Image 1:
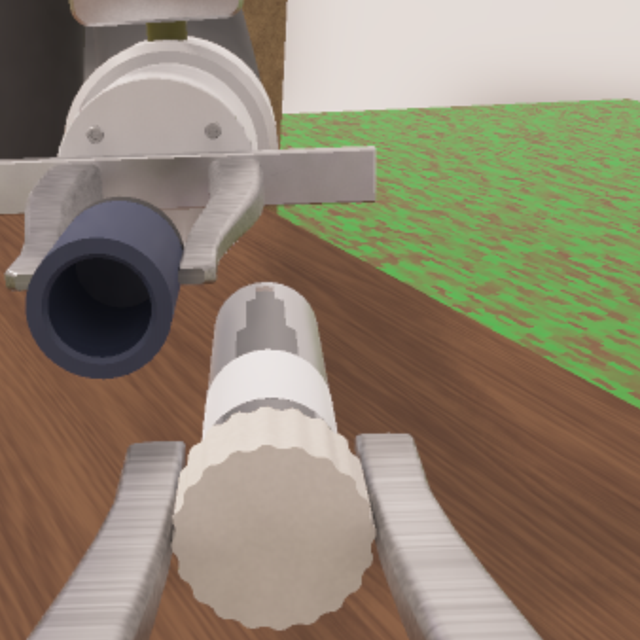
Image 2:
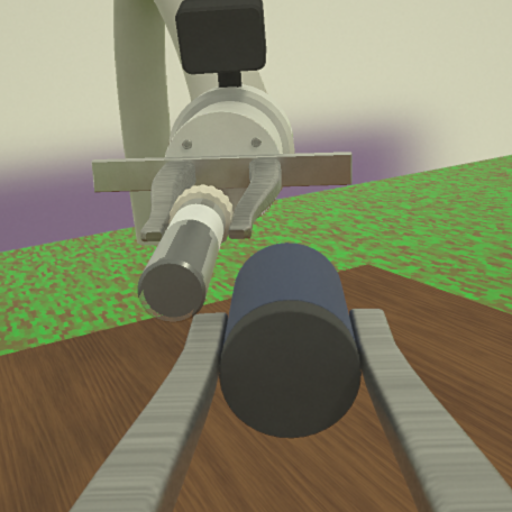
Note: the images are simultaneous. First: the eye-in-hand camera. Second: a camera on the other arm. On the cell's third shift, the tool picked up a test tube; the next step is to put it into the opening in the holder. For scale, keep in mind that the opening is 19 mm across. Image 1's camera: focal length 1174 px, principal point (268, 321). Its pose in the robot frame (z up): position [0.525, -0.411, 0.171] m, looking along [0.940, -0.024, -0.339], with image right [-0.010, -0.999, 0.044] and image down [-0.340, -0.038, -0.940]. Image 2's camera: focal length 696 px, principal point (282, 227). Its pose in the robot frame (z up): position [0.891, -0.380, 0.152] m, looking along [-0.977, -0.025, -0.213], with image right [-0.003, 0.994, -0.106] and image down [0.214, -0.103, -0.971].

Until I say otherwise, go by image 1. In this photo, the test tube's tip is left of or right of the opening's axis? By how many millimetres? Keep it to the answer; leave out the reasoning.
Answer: 30 mm right
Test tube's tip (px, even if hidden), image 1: (266, 330)
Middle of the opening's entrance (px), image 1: (99, 309)
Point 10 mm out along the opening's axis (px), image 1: (91, 325)
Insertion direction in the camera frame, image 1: [-0.01, -0.28, 0.96]
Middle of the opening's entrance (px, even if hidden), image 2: (287, 294)
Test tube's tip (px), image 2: (171, 292)
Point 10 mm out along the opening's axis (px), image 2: (287, 280)
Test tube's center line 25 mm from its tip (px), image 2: (183, 261)
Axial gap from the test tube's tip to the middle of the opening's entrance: 9 mm
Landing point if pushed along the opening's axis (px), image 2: (165, 306)
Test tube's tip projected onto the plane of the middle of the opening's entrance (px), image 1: (265, 315)

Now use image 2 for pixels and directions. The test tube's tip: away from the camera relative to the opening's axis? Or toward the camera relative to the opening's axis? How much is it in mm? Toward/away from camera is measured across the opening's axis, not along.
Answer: 9 mm away

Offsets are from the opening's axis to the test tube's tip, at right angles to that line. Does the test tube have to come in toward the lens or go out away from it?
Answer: in
